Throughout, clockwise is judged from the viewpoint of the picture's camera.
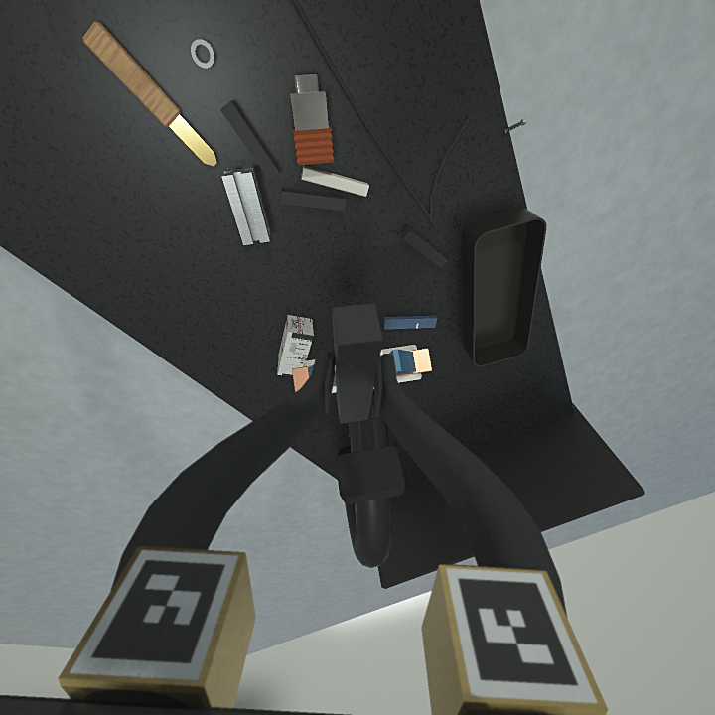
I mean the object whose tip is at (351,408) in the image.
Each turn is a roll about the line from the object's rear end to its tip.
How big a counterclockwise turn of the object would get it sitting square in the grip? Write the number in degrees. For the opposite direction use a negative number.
-12
